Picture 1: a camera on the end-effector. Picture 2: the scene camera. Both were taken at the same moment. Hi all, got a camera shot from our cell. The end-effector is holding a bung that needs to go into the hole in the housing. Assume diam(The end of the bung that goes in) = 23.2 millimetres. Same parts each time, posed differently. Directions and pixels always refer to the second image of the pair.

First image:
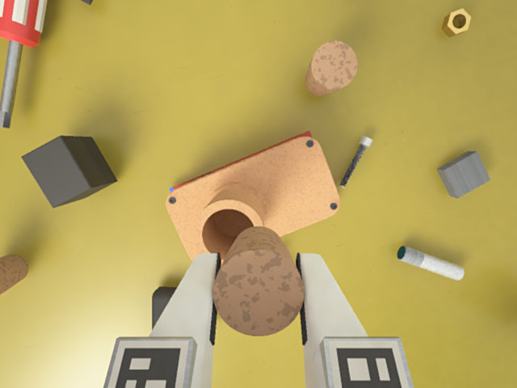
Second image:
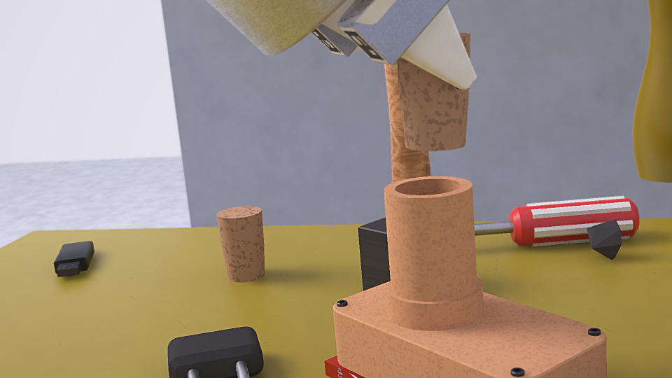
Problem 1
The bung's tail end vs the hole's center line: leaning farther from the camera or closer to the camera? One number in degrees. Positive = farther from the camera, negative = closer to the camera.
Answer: +1
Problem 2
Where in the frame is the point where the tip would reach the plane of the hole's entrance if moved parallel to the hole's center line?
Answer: [438, 195]
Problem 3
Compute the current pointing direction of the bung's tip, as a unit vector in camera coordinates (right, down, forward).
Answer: [0.05, 0.97, 0.23]

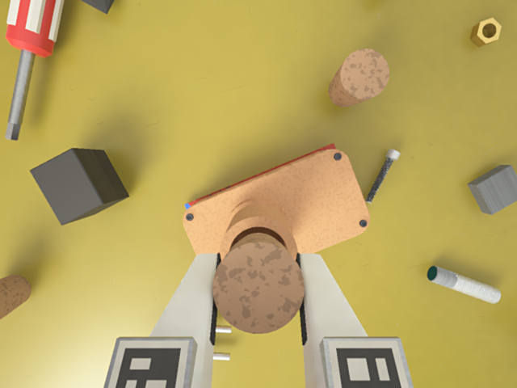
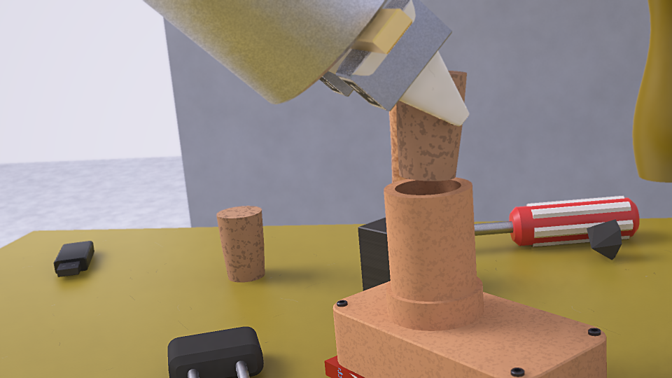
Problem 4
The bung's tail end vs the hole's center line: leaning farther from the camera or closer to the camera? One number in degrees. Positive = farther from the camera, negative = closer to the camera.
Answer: +2
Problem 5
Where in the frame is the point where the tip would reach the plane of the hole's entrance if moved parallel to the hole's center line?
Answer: [427, 186]
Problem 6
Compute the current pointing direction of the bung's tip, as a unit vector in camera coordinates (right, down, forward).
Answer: [-0.02, 0.98, 0.21]
